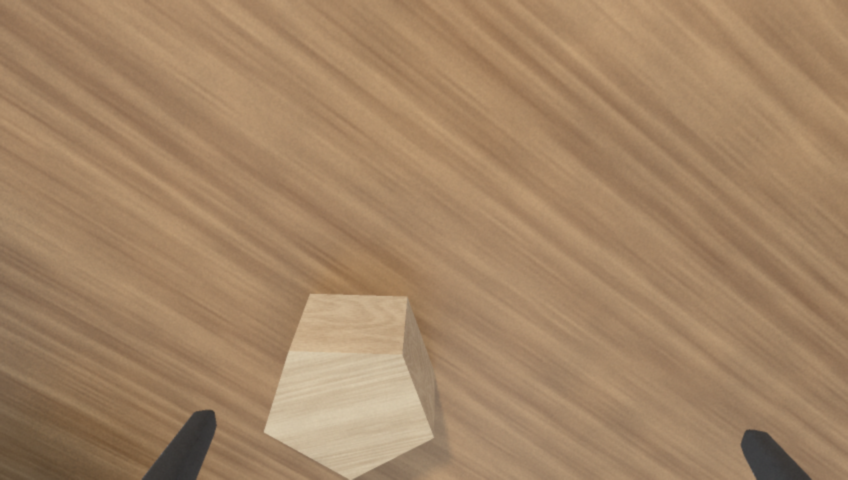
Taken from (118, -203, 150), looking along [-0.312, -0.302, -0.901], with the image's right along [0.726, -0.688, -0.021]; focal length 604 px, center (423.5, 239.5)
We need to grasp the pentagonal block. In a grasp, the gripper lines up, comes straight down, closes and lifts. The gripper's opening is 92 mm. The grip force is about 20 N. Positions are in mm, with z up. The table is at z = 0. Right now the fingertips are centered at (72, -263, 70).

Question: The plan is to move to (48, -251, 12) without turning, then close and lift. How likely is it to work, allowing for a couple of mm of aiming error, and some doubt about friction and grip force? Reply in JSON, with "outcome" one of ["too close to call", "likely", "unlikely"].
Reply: {"outcome": "unlikely"}
